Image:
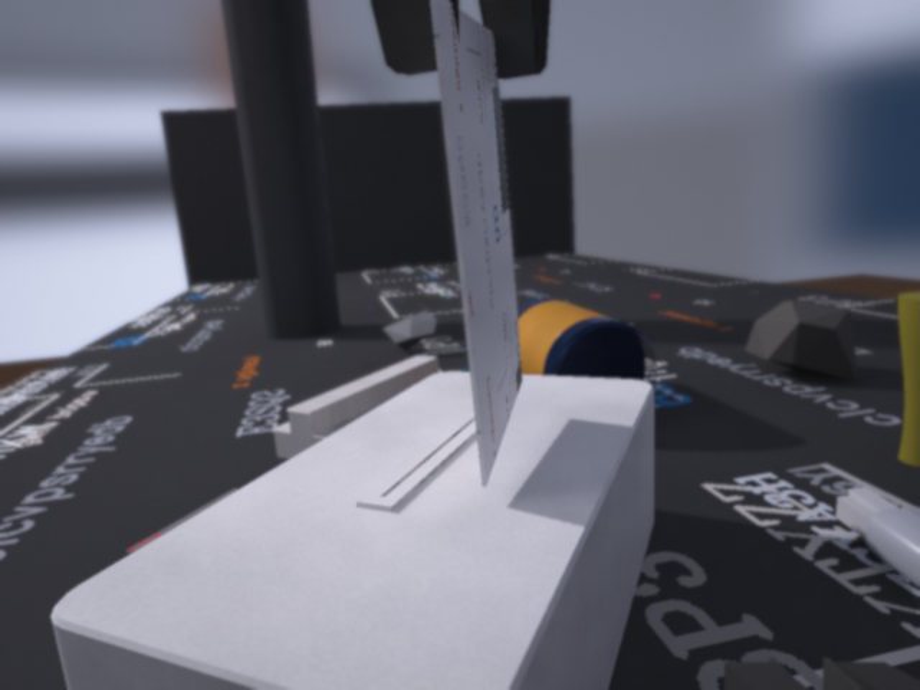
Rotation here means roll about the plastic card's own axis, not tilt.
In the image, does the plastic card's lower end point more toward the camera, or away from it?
Away
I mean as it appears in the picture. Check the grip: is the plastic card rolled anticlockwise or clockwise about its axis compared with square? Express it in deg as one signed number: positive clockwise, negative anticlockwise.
-15
